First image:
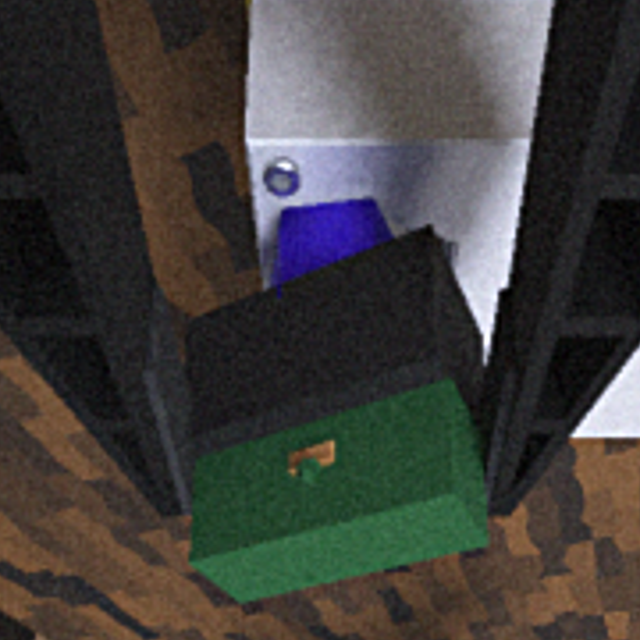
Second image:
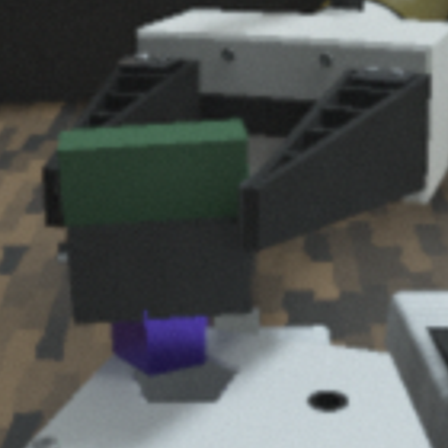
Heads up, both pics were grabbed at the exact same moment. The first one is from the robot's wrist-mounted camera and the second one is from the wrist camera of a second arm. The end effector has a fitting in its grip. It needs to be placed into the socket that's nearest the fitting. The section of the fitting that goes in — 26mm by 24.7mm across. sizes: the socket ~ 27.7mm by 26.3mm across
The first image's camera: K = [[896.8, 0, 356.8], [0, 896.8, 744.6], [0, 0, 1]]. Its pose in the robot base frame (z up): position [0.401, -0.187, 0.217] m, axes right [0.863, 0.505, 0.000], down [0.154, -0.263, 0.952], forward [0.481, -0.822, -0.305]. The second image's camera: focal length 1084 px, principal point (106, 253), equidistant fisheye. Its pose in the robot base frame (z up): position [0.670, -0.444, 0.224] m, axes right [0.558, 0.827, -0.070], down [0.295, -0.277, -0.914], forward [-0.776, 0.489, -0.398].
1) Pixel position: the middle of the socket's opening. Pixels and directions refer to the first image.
(386, 283)

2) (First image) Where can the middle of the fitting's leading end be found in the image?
(337, 253)

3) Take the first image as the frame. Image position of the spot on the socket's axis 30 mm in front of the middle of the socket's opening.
(388, 417)

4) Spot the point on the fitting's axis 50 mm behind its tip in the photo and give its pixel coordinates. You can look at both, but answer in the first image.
(336, 495)

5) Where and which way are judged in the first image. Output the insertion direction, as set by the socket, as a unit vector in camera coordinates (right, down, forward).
[0.00, -0.95, 0.30]

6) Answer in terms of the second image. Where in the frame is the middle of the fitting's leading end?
(163, 353)

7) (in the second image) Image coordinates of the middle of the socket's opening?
(183, 377)

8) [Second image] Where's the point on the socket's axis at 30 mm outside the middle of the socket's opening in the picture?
(178, 271)

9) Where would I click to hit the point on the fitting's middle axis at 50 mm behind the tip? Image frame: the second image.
(154, 176)

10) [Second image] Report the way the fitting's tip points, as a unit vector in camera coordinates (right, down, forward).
[0.07, 0.91, 0.40]

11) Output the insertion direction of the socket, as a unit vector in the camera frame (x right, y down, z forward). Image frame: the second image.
[0.07, 0.91, 0.40]

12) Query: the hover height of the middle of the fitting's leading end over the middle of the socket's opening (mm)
1.3 mm

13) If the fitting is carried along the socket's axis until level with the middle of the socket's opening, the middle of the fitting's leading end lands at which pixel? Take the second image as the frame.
(163, 357)

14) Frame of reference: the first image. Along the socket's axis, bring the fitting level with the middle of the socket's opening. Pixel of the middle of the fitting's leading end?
(337, 247)

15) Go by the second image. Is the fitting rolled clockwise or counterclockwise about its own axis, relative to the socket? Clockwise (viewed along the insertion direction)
counterclockwise

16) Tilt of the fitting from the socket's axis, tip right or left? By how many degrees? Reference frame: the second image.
0°

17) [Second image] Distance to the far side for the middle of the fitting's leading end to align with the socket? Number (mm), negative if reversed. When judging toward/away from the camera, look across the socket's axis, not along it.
-11.0

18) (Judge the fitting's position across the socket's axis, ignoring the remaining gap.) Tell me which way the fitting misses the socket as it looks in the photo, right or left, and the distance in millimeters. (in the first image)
Left, 8.9 millimeters
